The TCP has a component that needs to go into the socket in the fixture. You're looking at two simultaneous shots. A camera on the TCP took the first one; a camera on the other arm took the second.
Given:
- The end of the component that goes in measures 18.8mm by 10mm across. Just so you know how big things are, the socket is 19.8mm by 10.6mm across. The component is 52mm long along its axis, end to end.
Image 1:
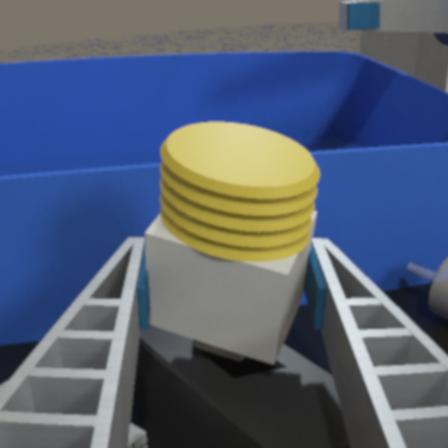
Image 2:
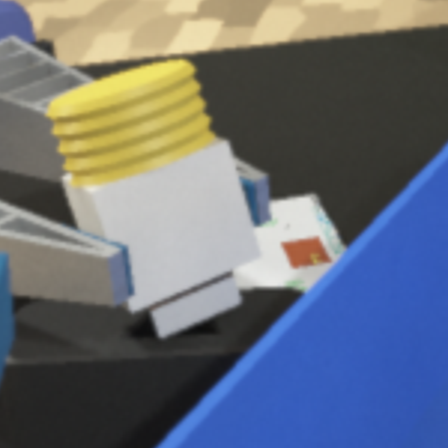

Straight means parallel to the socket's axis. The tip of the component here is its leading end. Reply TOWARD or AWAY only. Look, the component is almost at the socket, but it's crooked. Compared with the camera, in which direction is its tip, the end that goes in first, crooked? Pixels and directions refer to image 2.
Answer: TOWARD
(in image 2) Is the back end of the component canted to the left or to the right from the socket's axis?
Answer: left
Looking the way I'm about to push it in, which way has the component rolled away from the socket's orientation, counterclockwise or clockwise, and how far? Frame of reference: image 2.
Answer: Counterclockwise, 31°.
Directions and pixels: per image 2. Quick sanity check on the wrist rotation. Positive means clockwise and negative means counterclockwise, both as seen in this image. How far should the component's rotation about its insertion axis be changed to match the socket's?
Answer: 31°
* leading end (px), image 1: (225, 340)
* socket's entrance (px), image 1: (235, 354)
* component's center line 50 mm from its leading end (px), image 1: (239, 160)
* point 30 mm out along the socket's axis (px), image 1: (238, 240)
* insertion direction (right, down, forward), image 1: [-0.06, 0.92, 0.38]
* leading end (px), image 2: (193, 315)
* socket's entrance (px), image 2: (173, 322)
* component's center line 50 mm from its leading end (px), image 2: (122, 91)
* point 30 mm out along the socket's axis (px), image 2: (155, 192)
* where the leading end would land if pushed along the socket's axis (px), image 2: (194, 321)
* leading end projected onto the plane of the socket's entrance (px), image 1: (224, 345)
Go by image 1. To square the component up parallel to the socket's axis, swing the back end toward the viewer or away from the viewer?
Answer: away
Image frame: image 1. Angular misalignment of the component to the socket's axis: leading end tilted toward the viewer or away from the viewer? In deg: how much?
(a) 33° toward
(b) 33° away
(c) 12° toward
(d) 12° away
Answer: d
